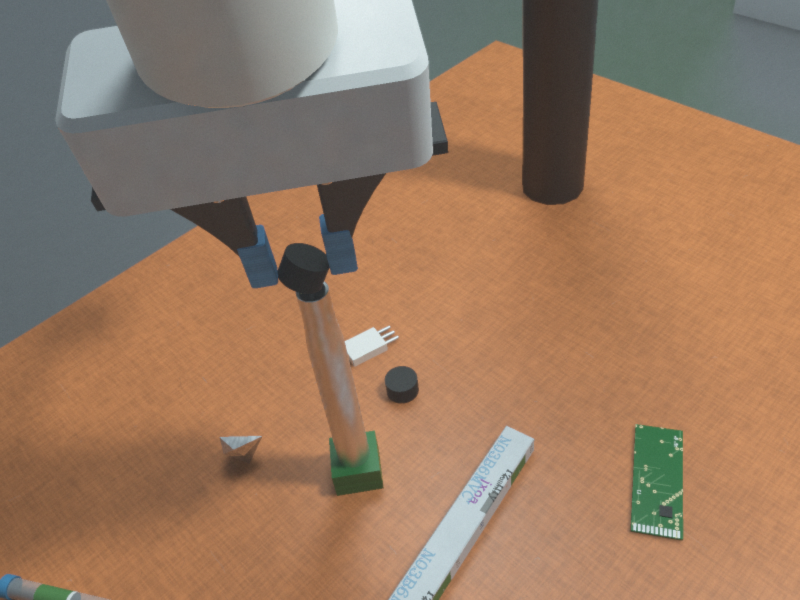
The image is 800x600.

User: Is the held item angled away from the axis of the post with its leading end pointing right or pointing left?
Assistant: Left
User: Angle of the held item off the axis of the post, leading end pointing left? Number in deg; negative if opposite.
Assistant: +29
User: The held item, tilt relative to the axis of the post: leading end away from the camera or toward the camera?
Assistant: Toward
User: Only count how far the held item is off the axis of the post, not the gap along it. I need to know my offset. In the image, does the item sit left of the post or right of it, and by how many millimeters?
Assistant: Left of it, 4 mm
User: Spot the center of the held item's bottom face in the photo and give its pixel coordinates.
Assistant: (299, 279)
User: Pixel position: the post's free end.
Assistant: (312, 290)
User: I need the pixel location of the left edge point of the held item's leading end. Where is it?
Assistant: (276, 276)
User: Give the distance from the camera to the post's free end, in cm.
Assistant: 30.9 cm
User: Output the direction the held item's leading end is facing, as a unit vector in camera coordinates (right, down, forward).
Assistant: [-0.36, 0.77, 0.52]
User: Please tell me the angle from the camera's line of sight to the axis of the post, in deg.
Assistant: 47°
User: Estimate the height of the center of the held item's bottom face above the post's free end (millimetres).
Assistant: 7 mm
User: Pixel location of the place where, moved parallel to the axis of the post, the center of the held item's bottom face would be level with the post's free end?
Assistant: (302, 291)
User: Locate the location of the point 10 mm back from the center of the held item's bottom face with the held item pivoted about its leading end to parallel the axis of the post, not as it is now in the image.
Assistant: (294, 261)
